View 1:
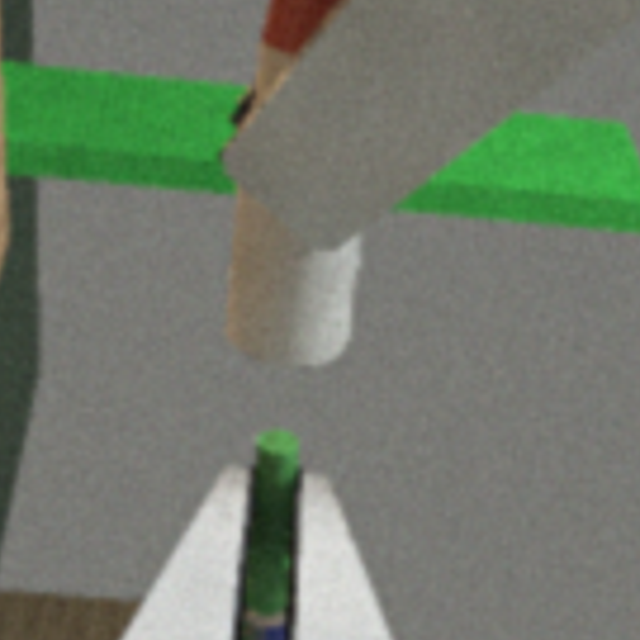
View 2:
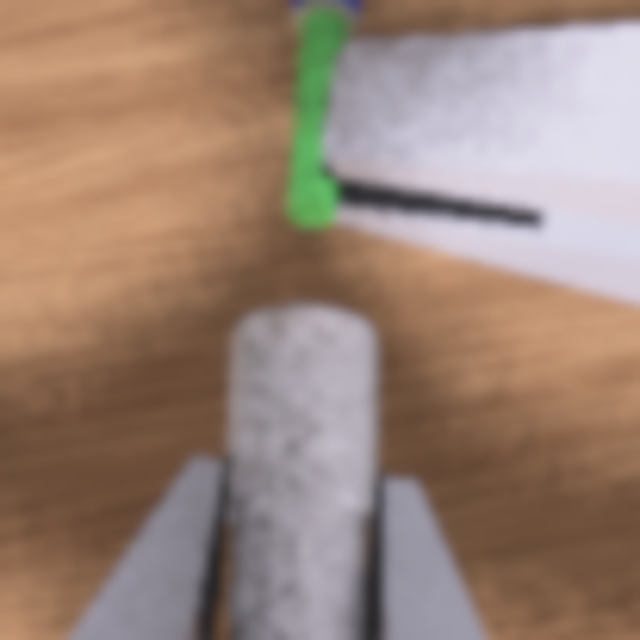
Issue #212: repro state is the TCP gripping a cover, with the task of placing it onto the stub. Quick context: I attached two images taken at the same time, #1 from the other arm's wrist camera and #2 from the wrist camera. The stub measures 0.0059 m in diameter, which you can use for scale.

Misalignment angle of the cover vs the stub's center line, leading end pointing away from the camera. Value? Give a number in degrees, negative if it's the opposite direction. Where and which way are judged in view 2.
1.3

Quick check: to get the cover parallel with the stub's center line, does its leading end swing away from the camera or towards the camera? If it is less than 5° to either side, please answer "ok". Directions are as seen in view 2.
ok

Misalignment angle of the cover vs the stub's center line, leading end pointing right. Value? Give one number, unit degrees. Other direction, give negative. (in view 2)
-1.7
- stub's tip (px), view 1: [278, 441]
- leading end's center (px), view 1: [286, 336]
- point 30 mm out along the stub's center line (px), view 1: [294, 244]
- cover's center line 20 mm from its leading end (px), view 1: [301, 198]
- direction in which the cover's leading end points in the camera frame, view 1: [-0.07, 0.88, 0.47]
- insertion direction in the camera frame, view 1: [-0.05, 0.89, 0.45]
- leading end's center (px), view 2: [304, 337]
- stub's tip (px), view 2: [312, 213]
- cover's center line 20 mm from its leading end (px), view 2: [299, 502]
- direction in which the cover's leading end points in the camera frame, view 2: [0.06, -0.85, 0.53]
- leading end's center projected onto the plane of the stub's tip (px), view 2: [312, 214]
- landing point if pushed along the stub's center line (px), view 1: [277, 441]
